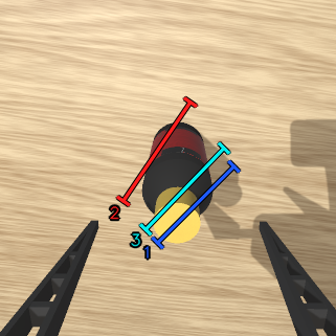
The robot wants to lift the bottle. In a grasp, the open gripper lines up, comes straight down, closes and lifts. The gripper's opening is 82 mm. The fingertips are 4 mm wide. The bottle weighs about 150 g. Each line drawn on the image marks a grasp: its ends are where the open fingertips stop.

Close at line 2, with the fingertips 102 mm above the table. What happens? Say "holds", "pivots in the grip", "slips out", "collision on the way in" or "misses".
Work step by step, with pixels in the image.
Open fingertips: [123, 201] and [190, 102]
Way in: clear.
Between the pads: nothing. They close 9 mm to the side of it.
Answer: misses
